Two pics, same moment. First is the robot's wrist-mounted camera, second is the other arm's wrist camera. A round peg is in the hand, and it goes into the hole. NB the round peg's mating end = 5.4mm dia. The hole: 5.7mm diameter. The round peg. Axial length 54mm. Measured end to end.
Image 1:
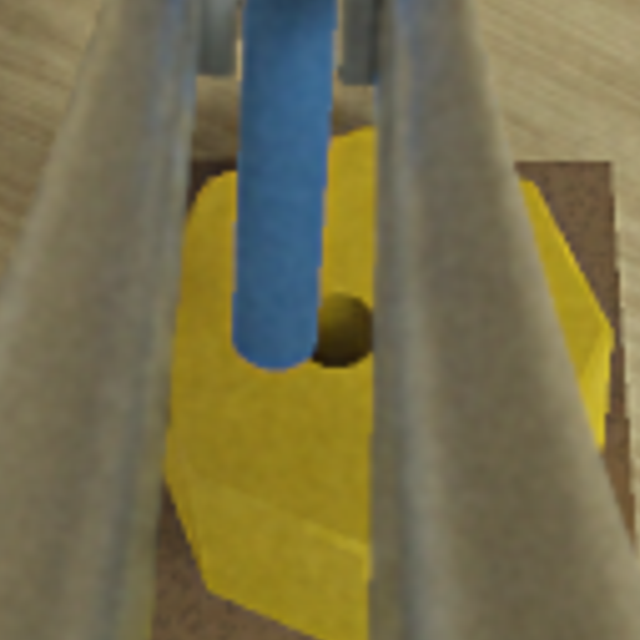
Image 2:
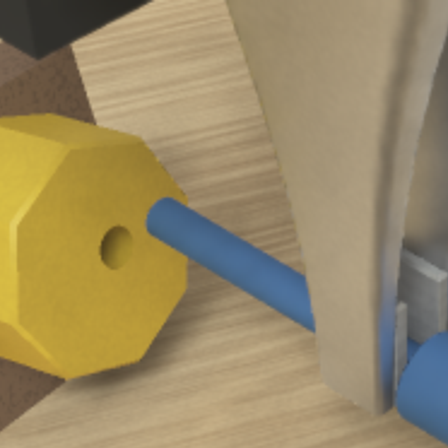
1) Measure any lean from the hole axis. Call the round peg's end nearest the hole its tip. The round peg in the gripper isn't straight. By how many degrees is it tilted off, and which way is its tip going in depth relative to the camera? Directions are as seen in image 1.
12°, tip toward the camera
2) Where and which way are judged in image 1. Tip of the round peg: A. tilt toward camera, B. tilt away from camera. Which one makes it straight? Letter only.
B
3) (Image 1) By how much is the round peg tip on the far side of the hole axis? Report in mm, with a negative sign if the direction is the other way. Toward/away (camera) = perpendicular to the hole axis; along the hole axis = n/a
-3.5
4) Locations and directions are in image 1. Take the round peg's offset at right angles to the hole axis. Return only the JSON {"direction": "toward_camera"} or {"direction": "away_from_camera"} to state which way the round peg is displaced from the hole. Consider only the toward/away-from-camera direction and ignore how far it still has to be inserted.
{"direction": "toward_camera"}
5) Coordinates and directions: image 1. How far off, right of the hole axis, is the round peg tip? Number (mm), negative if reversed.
-4.1
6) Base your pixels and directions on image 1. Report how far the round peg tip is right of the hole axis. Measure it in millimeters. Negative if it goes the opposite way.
-4.1
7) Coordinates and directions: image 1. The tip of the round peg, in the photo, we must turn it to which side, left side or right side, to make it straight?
right
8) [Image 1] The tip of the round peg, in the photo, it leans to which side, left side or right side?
left
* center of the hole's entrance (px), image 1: [336, 330]
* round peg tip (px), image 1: [273, 341]
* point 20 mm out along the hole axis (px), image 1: [323, 163]
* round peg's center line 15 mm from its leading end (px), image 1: [282, 172]
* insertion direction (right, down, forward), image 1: [0.10, 0.68, 0.73]
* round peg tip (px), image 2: [160, 215]
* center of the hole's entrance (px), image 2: [116, 247]
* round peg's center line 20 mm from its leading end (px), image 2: [278, 285]
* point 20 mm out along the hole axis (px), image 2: [236, 282]
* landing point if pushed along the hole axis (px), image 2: [128, 206]
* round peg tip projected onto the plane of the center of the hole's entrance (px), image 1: [278, 382]
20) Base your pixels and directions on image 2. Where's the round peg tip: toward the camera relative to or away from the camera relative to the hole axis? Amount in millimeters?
away, 0.2 mm
